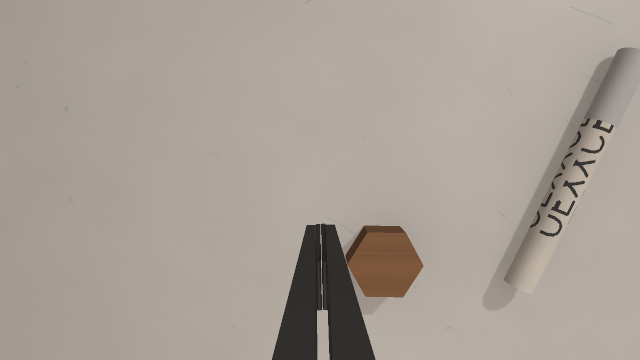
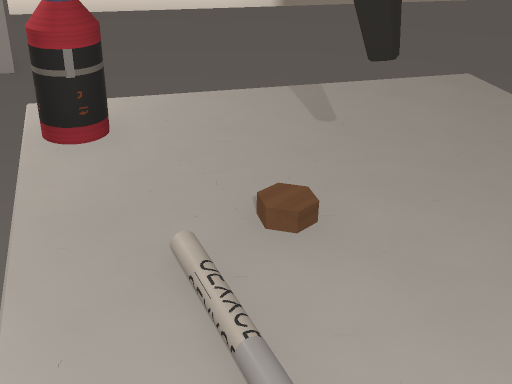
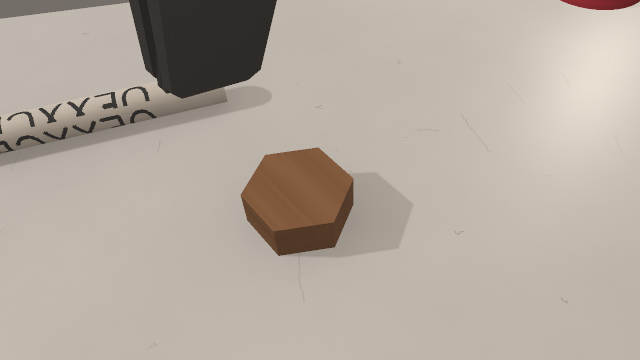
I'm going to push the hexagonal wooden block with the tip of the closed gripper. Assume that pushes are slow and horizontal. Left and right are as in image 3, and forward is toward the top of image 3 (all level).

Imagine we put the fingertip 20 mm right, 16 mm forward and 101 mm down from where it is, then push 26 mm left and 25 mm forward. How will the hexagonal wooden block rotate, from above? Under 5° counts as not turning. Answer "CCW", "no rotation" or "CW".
CW
